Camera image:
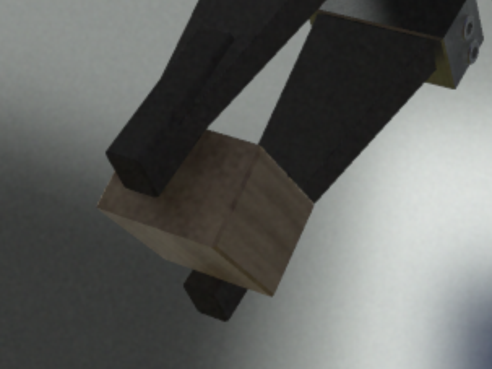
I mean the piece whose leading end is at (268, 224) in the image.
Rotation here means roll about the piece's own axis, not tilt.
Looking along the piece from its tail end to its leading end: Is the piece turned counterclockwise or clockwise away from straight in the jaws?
clockwise
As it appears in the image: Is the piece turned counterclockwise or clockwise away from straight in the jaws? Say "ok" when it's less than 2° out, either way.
counterclockwise
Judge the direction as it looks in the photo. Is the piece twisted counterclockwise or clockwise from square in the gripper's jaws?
counterclockwise
